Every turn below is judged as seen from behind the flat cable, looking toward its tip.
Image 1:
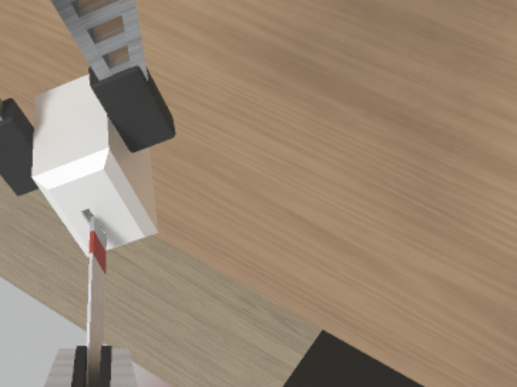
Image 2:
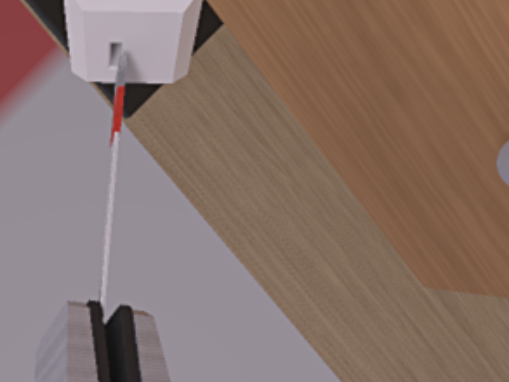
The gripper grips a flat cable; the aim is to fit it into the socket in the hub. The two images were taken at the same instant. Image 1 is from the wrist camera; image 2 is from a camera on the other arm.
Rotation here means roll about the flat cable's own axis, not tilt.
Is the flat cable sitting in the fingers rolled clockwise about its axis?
no
